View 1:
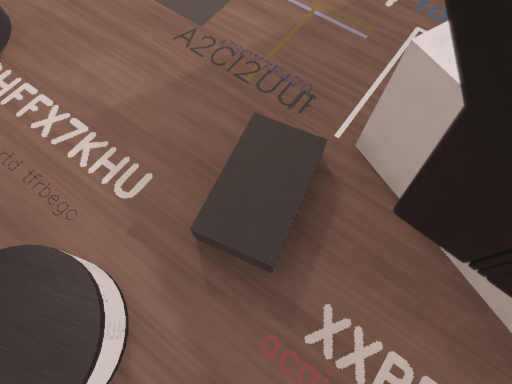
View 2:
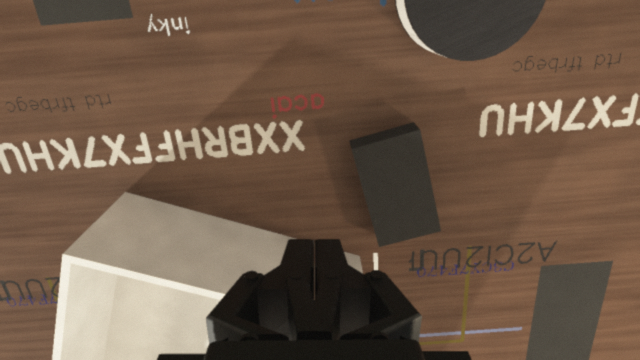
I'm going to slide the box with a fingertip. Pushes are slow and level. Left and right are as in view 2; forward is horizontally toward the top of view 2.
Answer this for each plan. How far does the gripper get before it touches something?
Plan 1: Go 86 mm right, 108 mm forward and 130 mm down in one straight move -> About 179 mm
